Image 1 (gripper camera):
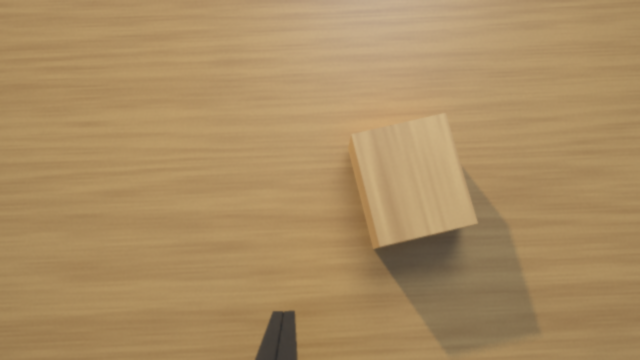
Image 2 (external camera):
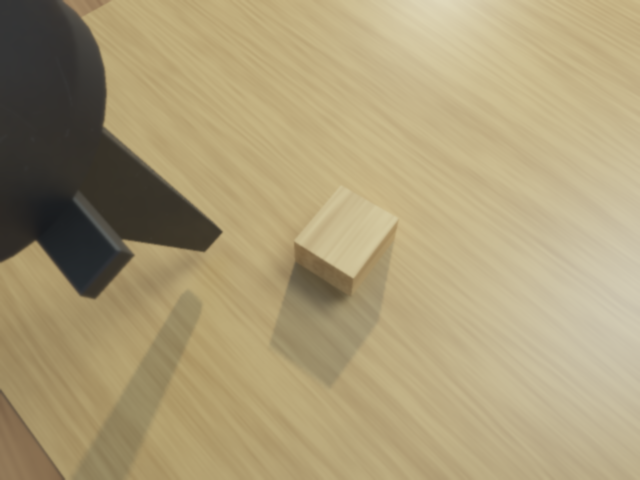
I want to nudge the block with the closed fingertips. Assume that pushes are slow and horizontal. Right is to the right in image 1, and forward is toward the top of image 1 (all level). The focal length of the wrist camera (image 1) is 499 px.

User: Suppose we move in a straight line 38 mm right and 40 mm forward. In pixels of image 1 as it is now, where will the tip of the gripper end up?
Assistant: [413, 187]

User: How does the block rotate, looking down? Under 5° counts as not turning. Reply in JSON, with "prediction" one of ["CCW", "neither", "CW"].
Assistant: {"prediction": "CCW"}

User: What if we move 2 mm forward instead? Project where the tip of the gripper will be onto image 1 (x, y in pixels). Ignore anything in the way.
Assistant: [284, 319]

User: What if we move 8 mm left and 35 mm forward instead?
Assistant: [259, 203]
